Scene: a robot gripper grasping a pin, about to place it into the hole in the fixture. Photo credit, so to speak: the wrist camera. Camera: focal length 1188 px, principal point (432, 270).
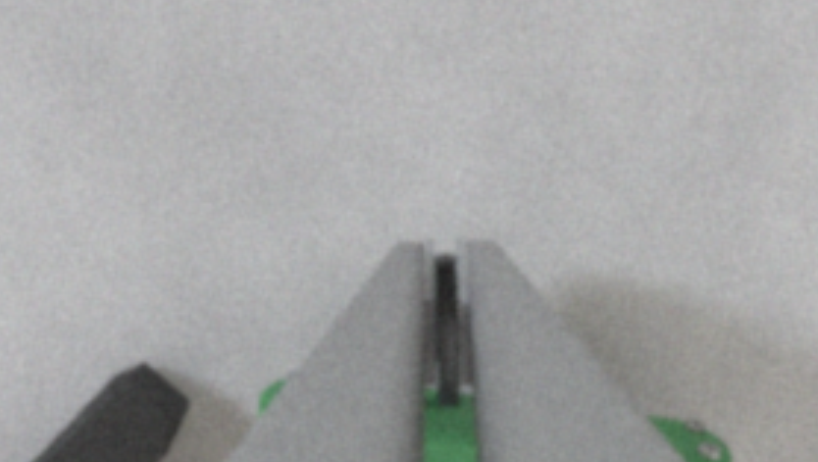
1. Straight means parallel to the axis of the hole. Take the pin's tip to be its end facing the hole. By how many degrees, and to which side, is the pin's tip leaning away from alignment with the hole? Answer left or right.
8.4 degrees, right
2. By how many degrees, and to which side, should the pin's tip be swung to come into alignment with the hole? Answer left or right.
8.4 degrees, left
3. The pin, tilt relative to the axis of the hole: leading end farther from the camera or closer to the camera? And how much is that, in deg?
8.8 degrees farther
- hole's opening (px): (431, 403)
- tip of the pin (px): (448, 402)
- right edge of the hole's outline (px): (447, 405)
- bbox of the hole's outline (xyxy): [415, 396, 447, 409]
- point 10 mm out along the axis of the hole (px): (438, 348)
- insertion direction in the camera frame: [-0.13, 0.96, 0.26]
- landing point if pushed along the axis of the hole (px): (448, 405)
